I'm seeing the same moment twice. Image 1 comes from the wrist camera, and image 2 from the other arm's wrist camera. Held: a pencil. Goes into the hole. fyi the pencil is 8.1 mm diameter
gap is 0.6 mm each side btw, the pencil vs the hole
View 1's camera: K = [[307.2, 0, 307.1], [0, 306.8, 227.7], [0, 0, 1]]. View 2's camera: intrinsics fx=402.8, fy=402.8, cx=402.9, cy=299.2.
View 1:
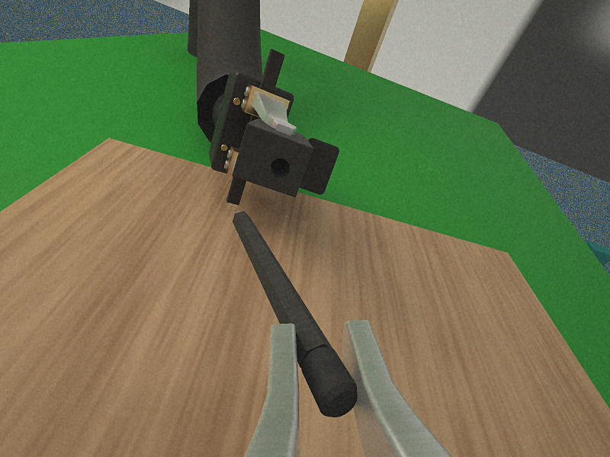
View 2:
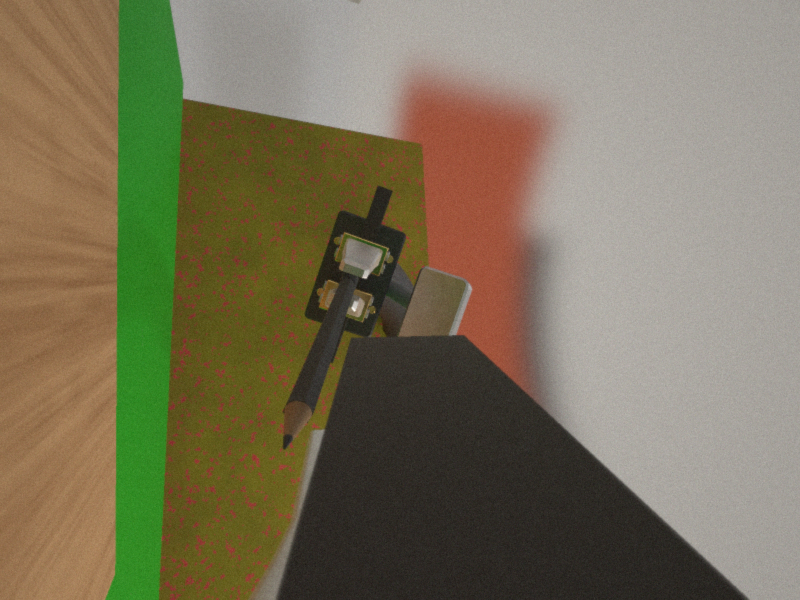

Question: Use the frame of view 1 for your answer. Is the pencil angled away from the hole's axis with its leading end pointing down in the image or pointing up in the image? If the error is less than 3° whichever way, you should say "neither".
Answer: neither
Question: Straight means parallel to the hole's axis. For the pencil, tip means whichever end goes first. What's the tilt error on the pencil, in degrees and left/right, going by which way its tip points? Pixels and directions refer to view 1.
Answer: 17° left
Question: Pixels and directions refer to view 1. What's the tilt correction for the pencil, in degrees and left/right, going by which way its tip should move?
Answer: 17° right
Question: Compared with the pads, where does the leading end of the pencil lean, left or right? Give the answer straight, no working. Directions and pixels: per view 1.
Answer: Left
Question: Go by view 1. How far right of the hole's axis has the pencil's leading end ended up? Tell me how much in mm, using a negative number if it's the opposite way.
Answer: -22.1
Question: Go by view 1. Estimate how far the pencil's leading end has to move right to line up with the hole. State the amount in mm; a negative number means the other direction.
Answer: 22.1
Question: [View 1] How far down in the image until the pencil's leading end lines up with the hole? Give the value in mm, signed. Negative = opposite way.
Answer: -20.5
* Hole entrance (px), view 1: (280, 168)
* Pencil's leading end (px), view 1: (236, 210)
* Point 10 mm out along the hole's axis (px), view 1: (279, 172)
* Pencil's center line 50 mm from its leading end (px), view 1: (260, 254)
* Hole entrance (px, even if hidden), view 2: (401, 387)
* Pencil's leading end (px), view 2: (284, 447)
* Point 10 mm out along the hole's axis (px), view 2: (399, 374)
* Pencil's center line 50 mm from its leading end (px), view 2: (325, 340)
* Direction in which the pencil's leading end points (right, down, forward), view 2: [-0.01, 0.40, -0.92]
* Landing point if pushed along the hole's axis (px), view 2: (284, 448)
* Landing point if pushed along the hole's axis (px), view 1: (236, 210)
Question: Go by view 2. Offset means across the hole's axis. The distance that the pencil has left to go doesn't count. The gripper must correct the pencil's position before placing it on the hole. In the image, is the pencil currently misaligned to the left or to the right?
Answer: To the left
